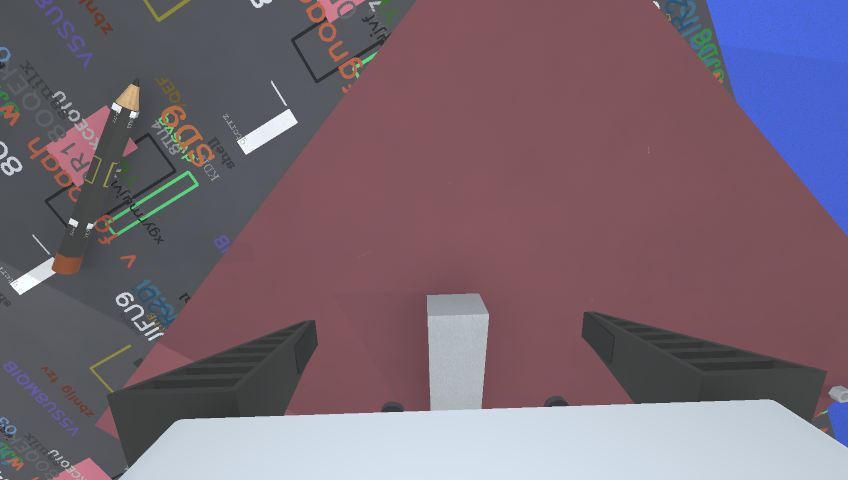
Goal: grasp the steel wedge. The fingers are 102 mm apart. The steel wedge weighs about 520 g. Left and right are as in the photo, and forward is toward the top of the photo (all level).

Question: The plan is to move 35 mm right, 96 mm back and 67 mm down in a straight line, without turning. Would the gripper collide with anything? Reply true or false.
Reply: false
